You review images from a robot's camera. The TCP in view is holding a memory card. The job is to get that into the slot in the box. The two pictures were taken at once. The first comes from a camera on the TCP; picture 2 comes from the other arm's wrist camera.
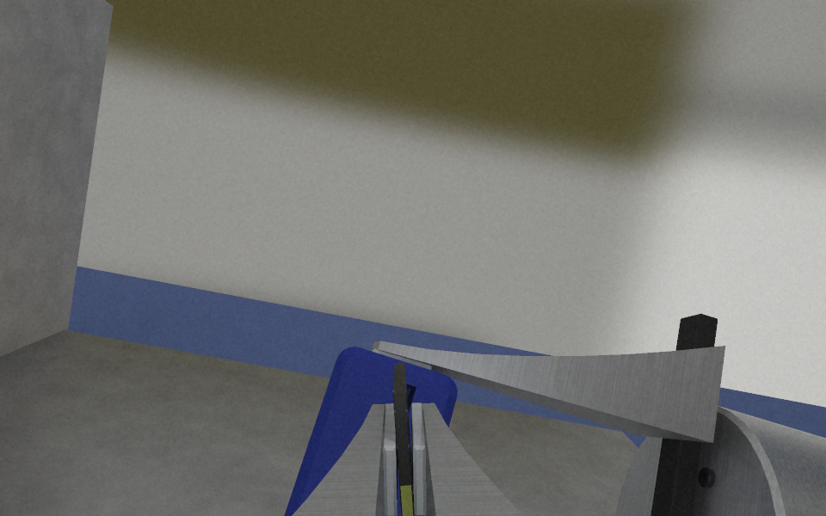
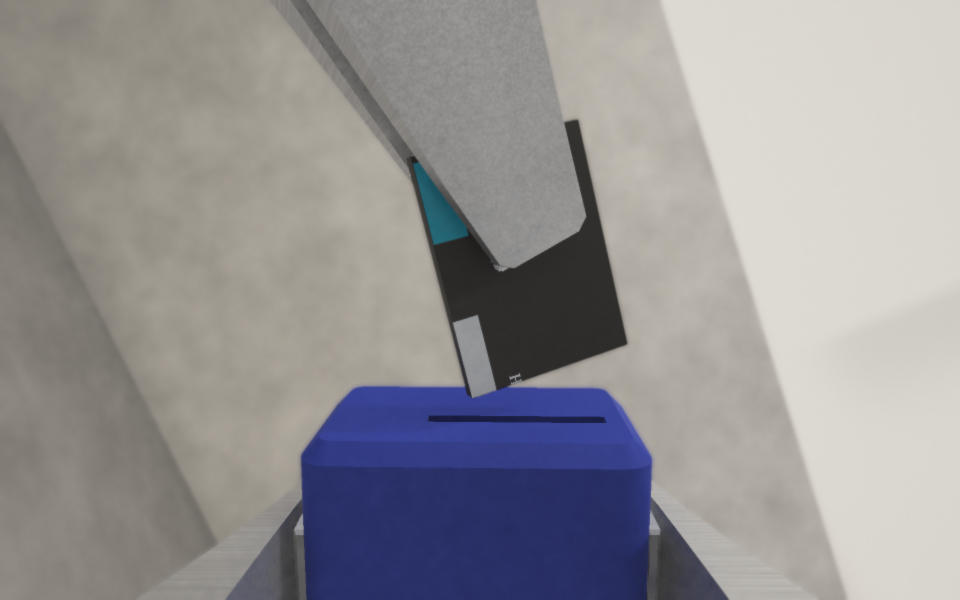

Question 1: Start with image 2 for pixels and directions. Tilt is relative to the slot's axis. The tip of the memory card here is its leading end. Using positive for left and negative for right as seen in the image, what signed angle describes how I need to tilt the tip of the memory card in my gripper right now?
14°
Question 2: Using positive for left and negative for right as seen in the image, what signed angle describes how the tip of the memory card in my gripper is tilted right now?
-14°
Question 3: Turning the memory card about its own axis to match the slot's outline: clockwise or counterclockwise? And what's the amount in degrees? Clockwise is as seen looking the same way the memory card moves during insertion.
clockwise, 22°
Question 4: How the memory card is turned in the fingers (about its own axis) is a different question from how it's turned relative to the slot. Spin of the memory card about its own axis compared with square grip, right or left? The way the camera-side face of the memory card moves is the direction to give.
right
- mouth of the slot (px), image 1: [394, 439]
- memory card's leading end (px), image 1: [403, 419]
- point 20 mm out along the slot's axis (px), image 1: [402, 443]
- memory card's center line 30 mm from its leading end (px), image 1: [404, 465]
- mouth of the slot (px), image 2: [516, 419]
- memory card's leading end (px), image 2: [550, 370]
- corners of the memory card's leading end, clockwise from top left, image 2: [467, 396], [620, 343], [628, 345], [472, 399]
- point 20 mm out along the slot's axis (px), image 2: [517, 275]
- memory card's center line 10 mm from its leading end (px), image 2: [533, 299]
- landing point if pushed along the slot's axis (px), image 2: [549, 419]
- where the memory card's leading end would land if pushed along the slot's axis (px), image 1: [401, 418]
